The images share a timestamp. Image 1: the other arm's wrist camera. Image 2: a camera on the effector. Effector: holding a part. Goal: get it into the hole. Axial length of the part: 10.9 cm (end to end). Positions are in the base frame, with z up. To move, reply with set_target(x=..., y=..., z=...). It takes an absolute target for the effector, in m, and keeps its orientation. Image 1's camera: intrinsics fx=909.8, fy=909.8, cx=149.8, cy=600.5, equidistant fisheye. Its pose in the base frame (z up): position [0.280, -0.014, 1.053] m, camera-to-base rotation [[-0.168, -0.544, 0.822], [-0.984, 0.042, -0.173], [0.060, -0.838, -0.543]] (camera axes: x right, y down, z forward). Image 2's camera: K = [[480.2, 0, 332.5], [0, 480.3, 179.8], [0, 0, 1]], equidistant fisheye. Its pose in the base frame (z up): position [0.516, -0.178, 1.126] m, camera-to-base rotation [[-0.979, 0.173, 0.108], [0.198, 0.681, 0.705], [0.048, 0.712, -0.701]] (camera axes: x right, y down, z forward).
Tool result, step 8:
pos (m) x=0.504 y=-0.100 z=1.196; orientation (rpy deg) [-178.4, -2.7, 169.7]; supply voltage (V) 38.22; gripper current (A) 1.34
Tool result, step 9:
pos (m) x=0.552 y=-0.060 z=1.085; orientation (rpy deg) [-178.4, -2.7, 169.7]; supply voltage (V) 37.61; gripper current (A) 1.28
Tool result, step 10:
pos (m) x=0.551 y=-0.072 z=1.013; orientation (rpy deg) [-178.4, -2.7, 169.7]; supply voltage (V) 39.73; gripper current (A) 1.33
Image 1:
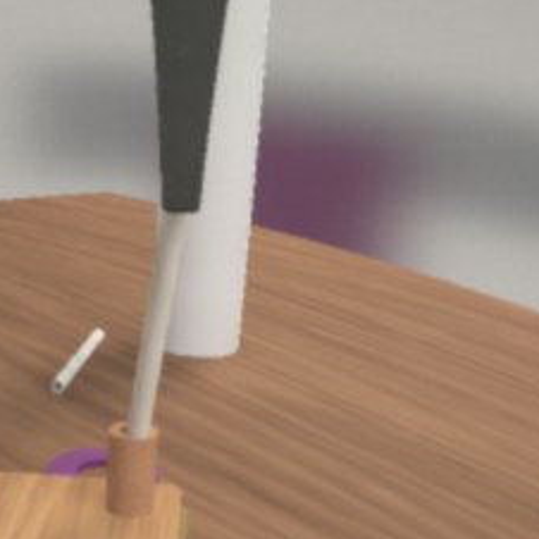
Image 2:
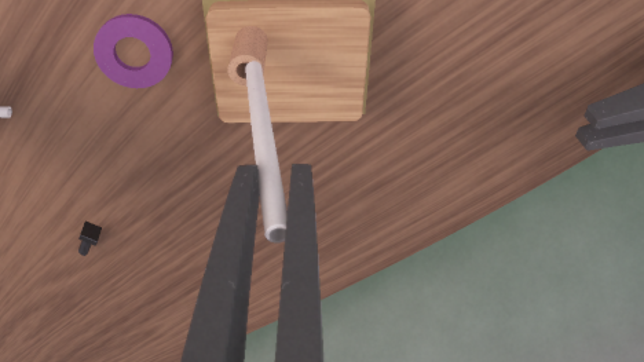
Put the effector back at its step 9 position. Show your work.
Now at x=0.551 y=-0.072 z=1.013
Move by x=0.001 y=0.012 z=0.072
x: 0.551 + 0.001 = 0.552
y: -0.072 + 0.012 = -0.060
z: 1.013 + 0.072 = 1.085
Final answer: set_target(x=0.552, y=-0.060, z=1.085)

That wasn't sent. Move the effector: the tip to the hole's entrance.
set_target(x=0.555, y=-0.071, z=1.012)

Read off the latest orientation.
[-178.4, -2.7, 169.7]
